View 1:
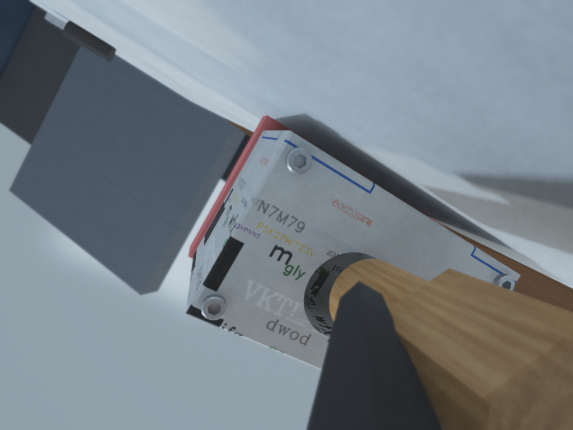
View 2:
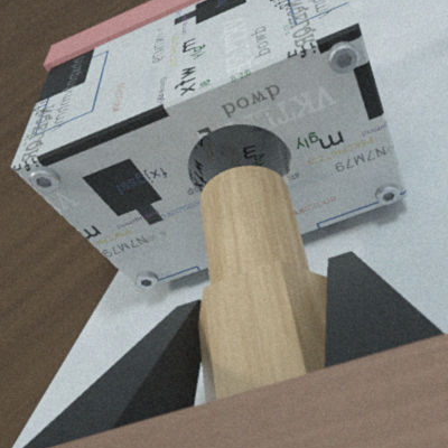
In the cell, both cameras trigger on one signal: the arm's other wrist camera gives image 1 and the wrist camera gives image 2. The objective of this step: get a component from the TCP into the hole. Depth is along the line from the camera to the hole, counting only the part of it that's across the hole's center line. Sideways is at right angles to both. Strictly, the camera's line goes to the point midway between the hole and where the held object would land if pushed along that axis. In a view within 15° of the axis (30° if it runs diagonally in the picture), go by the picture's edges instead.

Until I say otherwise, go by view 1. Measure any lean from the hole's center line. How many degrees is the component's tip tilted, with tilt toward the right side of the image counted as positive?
-6.0°
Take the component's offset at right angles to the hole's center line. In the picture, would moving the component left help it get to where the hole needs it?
Yes
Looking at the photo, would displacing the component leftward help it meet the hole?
Yes
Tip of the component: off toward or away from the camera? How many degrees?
Away, 4.3°
